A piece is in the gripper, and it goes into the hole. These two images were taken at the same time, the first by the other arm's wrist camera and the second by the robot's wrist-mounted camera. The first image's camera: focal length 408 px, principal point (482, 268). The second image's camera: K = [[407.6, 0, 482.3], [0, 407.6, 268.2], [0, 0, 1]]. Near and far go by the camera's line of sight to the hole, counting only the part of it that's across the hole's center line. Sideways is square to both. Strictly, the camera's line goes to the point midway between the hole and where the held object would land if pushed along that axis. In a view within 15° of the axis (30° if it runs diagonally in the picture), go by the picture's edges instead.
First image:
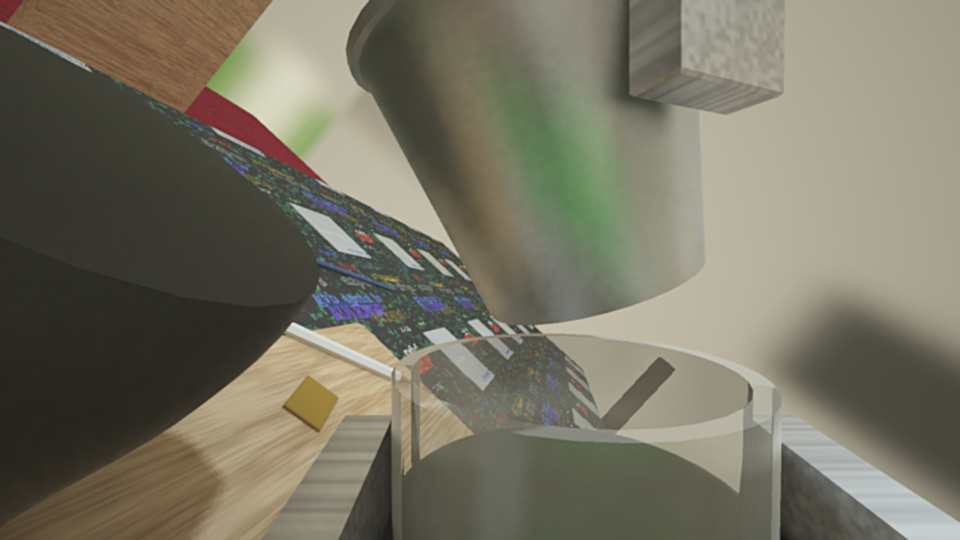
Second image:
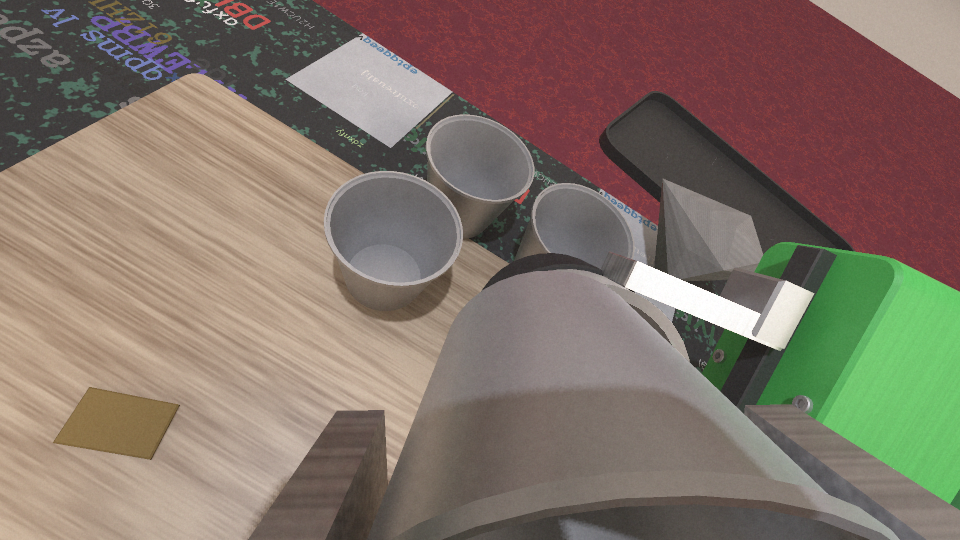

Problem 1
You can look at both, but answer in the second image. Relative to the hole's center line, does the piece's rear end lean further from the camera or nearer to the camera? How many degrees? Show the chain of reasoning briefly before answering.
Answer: If it were straight, the piece would be seen about 23° from end-on
It's seen about 41° from end-on
Its rear end leans 41 - 23 = 18° further from the camera, so its leading end points nearer to the camera
Answer: Further, 18°
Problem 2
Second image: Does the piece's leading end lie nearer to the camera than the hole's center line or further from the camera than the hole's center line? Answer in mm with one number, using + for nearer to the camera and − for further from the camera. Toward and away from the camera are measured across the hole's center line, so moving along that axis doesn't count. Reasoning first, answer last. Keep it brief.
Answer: The second image: leading end at (541, 355), hole at (583, 390)
The first image: leading end at (589, 281), hole at (568, 364)
Let g be the gap along the axis, d the offset away from the second image's camera, and s the offset to the right in the second image
s ≈ -4.8 mm
In the second image it looks -10.3 mm out along the axis: 0.48 g + 0.87 d + 0.04 s = -10.3
In the first image it looks 16.7 mm out along the axis: 0.97 g - 0.22 d - 0.11 s = 16.7
Solving: g = 12.5 mm, d = -18.5 mm
Answer: 18.5
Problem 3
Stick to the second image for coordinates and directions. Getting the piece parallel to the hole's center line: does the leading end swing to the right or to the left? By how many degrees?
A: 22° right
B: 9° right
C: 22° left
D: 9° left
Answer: D
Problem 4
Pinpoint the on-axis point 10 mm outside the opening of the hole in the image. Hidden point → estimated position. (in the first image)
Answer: (568, 303)
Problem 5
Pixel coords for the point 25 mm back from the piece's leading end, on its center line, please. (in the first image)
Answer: (554, 161)
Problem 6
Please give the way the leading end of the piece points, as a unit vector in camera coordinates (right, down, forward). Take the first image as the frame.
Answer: [0.31, 0.94, 0.15]
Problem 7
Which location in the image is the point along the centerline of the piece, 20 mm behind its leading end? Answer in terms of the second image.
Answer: (557, 430)
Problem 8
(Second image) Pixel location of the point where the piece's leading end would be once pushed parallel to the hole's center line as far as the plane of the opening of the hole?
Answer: (533, 337)
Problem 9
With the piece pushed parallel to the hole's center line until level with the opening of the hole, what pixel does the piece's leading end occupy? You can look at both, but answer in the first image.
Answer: (589, 342)
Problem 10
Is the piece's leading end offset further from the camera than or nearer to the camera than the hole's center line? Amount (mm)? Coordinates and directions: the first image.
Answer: Further, 18.7 mm
